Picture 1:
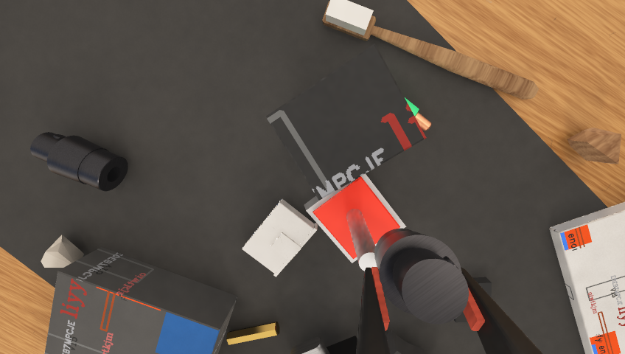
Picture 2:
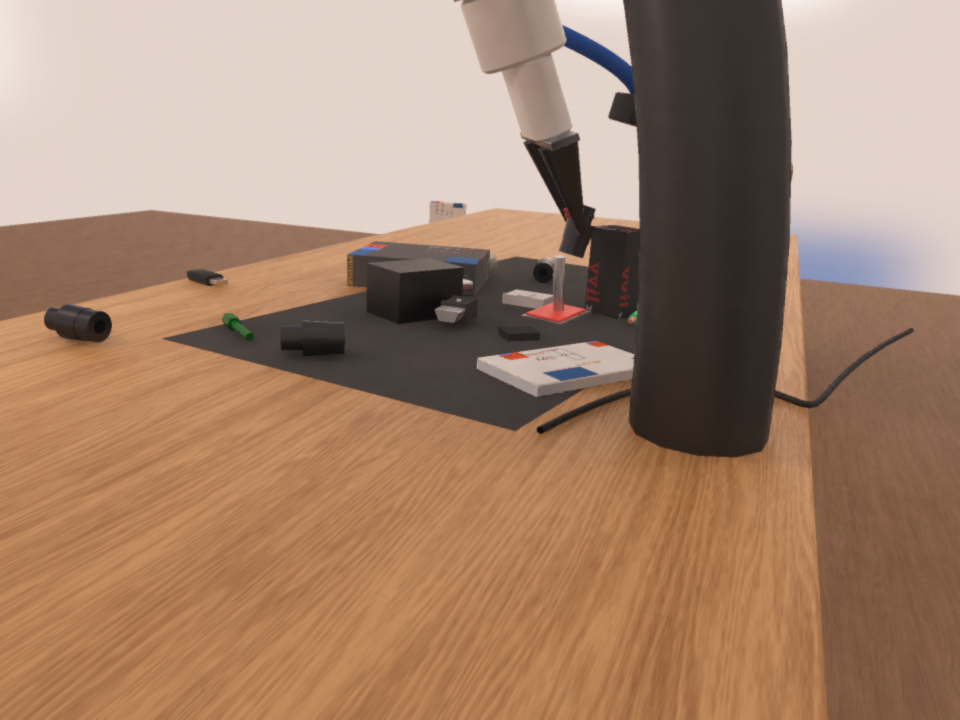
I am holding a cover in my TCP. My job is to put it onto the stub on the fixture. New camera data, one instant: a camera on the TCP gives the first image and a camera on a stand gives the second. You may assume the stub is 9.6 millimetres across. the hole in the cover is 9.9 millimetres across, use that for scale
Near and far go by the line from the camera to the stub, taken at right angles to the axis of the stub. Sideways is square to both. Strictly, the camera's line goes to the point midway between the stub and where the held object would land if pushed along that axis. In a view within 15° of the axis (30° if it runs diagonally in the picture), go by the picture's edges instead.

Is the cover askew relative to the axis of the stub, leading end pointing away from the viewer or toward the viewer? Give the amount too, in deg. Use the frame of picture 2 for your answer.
13 deg toward
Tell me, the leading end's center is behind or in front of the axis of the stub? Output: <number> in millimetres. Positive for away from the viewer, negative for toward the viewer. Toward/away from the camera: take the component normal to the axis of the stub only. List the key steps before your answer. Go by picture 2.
Picture 2: leading end at [570, 254], stub at [559, 256]
Picture 1: leading end at [401, 255], stub at [370, 262]
Let g be the gap along the axis, d the offset away from picture 2's camera, and s the offset to the right in picture 2
s ≈ 9.2 mm
In picture 2 it looks 1.6 mm out along the axis: 0.97 g + 0.23 d = 1.6
In picture 1 it looks 13.0 mm across the axis (right is positive): -0.8 d + 0.6 s = 13.0
Solving: g = 3.9 mm, d = -9.4 mm
Answer: -9.4
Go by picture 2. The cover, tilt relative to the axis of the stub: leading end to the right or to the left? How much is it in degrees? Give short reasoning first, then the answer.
Leading end at [570, 254]
30 mm back along its center line: [582, 219]
If it were straight, that would be at [571, 219]
The difference has a component of 10.5 px to the right
At about 1.22 px/mm, that's 10.5 / 1.22 = 8.6 mm
Its back end leans asin(8.6 / 30) = 17° that way, so its leading end points to the left
Answer: 17 deg left
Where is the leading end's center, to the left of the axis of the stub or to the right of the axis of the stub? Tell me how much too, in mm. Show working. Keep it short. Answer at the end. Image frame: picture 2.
Leading end at [570, 254], stub at [559, 256]
Gap along the axis ≈ 3.9 mm
Pushed straight on, it lands at [570, 259]
Its miss has a component of 10.9 px to the right
Scale that way ≈ 1.19 px/mm
Offset = 10.9 / 1.19 = 9.2 mm
Answer: 9.2 mm right
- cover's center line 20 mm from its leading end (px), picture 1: [413, 268]
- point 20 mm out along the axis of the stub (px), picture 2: [560, 233]
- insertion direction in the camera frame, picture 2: [0.01, 0.93, 0.36]
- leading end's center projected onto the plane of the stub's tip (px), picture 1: [398, 249]
